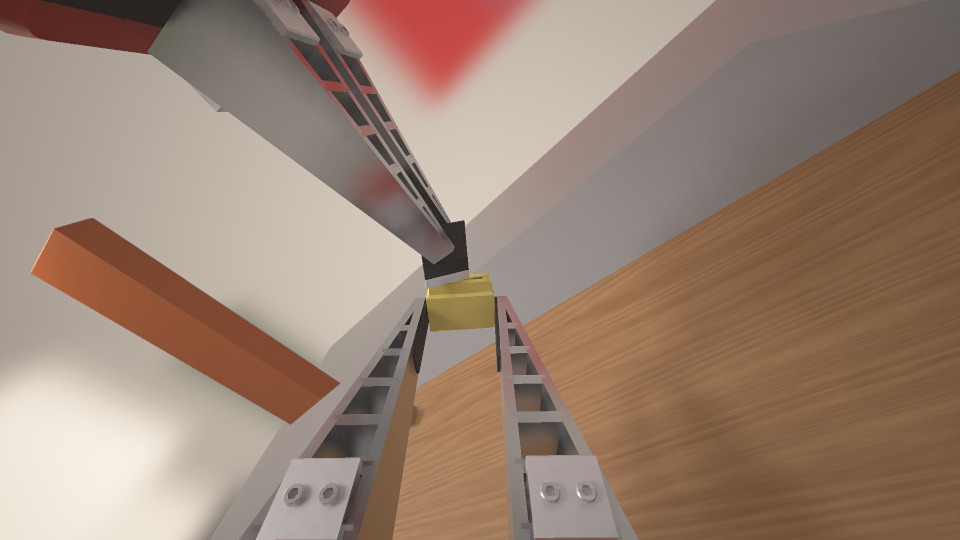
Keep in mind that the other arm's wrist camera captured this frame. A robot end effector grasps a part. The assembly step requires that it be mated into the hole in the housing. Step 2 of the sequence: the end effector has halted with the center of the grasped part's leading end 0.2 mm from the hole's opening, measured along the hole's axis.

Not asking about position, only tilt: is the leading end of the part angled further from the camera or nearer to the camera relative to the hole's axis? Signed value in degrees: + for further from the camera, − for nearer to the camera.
-2

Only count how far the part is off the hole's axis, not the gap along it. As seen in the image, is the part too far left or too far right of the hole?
Too far left

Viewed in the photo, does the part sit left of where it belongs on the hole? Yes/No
Yes

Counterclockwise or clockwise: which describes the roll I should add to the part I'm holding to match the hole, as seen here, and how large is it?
Clockwise, 21°.

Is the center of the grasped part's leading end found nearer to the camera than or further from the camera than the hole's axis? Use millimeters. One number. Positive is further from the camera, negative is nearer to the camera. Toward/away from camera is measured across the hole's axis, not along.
-3

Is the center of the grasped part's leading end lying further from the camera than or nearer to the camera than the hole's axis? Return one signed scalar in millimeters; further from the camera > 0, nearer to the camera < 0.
-3

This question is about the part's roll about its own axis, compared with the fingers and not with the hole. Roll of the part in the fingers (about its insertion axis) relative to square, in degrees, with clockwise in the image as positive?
-28°

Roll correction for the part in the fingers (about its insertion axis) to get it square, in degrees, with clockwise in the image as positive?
28°

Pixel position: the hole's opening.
[459, 278]

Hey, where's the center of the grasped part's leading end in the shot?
[448, 282]

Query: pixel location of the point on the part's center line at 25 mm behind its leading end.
[441, 226]

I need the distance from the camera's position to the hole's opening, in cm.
14.4 cm

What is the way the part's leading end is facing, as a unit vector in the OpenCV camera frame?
[0.06, 0.91, 0.42]

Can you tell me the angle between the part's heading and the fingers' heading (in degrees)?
34°

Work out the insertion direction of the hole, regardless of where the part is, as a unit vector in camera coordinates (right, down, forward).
[0.04, 0.90, 0.44]

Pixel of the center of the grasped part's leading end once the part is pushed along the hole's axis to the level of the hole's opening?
[448, 283]

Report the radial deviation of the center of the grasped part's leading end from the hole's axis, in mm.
6 mm
